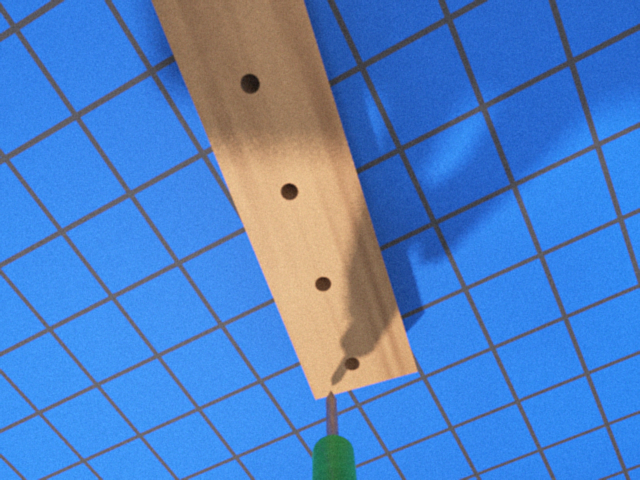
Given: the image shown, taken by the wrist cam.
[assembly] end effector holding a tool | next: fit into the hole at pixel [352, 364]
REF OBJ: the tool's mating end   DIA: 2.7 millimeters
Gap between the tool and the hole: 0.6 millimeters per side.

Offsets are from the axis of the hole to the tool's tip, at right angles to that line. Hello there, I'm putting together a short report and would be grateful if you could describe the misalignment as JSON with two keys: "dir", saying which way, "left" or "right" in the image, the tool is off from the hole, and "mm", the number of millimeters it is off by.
{"dir": "left", "mm": 6}
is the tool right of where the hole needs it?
no
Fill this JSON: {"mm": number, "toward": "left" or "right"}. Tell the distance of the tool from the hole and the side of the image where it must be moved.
{"mm": 6, "toward": "right"}
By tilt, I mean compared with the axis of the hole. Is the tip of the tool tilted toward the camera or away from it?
away
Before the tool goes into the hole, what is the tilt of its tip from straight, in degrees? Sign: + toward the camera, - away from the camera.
-8°
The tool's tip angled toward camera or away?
away
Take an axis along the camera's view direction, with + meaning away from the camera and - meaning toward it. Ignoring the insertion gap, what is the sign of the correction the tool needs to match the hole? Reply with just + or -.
-
